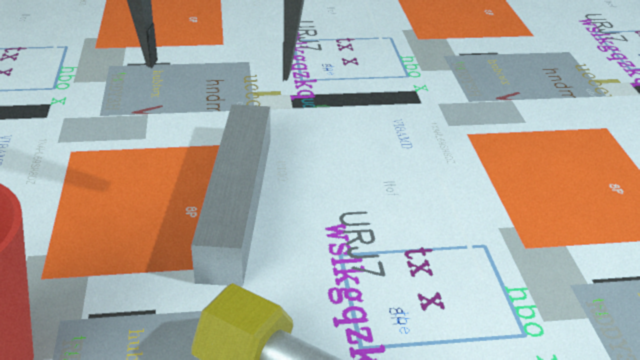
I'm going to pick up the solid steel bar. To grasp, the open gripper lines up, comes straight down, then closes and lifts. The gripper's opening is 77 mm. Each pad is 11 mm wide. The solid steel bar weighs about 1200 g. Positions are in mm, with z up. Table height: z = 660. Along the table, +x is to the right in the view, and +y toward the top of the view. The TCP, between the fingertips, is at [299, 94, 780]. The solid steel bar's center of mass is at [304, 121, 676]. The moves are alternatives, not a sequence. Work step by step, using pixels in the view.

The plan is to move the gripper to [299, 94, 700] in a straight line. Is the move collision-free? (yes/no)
Path of the gripper's tip: [219, 70] to [224, 180]
Height above the table: 120 mm to 40 mm
Nothing is in the way.
Answer: yes

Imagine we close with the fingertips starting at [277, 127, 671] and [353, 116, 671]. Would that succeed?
Open fingertips: [199, 186] and [307, 198]
Their height above the table: 11 mm
Way in: clear.
The fingers overlap it by 21 mm from their tips.
Width at the pads: 30 mm
Once gripped, the pads press on it head-on.
Weight: about 1200 g
Center of mass: [236, 185], 2 mm horizontally from the middle of where it's gripped
The pads can hold that.
Answer: Yes.

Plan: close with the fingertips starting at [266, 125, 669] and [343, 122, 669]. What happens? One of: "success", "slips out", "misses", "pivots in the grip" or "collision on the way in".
Open fingertips: [183, 189] and [292, 194]
Their height above the table: 9 mm
Way in: clear.
The fingers overlap it by 23 mm from their tips.
Width at the pads: 29 mm
Once gripped, the pads press on it head-on.
Weight: about 1200 g
Center of mass: [236, 185], 2 mm horizontally from the middle of where it's gripped
The pads can hold that.
Answer: success

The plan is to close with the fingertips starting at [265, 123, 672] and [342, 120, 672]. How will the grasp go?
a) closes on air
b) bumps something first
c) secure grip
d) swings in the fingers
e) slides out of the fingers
Open fingertips: [181, 187] and [291, 192]
Their height above the table: 12 mm
Way in: clear.
The fingers overlap it by 20 mm from their tips.
Width at the pads: 29 mm
Once gripped, the pads press on it head-on.
Weight: about 1200 g
Center of mass: [236, 185], 1 mm horizontally from the middle of where it's gripped
The pads can hold that.
Answer: c

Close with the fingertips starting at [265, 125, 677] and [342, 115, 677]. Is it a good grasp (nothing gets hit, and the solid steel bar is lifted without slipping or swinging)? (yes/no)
Open fingertips: [181, 179] and [290, 191]
Their height above the table: 17 mm
Way in: clear.
The fingers overlap it by 15 mm from their tips.
Width at the pads: 30 mm
Once gripped, the pads press on it about 5° from head-on.
Weight: about 1200 g
Center of mass: [236, 185], 1 mm horizontally from the middle of where it's gripped
The pads can hold that.
Answer: yes

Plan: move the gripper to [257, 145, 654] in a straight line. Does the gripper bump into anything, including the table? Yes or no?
Path of the gripper's tip: [219, 70] to [176, 188]
Height above the table: 120 mm to -6 mm
After 101 mm, a finger hits the solid steel bar at [243, 160].
Answer: Yes
